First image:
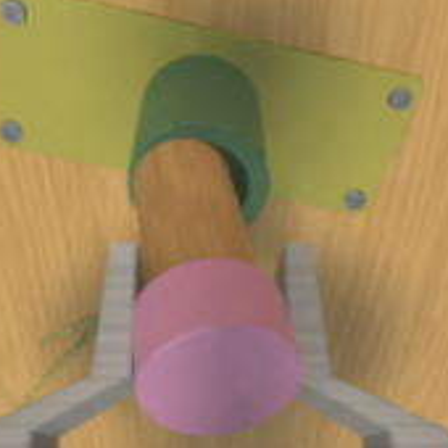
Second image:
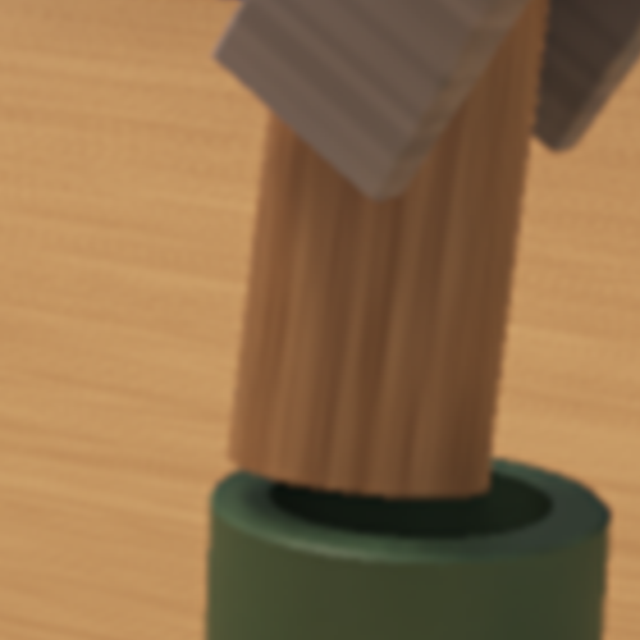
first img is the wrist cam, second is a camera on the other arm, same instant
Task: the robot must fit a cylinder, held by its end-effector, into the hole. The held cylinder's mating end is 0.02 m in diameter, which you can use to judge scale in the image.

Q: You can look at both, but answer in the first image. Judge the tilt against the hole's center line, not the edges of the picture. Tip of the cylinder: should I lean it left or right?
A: Right.

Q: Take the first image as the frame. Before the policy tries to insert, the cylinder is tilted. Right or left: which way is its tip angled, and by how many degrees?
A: Left, 8 degrees

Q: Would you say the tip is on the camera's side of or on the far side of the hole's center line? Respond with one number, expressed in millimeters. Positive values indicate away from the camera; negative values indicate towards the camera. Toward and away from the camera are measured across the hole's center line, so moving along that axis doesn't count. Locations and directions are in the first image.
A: -2.7

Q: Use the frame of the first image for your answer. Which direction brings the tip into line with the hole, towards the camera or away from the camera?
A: away
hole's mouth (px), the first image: (198, 187)
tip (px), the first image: (181, 182)
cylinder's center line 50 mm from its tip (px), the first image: (215, 356)
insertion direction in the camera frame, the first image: [0.00, -0.66, 0.75]
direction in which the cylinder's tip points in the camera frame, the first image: [-0.14, -0.66, 0.74]
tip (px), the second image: (357, 471)
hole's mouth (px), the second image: (411, 497)
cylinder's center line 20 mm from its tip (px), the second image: (389, 210)
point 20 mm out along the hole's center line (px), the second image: (424, 242)
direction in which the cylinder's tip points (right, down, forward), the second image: [-0.12, 0.99, 0.06]
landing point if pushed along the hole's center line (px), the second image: (356, 501)
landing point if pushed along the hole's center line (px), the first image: (182, 176)

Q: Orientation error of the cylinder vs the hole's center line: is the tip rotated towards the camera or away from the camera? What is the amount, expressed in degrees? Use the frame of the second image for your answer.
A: towards, 7°

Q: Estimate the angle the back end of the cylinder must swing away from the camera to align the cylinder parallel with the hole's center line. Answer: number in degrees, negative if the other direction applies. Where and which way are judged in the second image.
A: -7

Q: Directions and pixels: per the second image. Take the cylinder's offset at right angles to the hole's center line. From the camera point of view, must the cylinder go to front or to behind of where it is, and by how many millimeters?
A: To behind, 1.6 mm

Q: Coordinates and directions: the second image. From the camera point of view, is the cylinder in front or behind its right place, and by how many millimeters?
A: In front, 1.6 mm
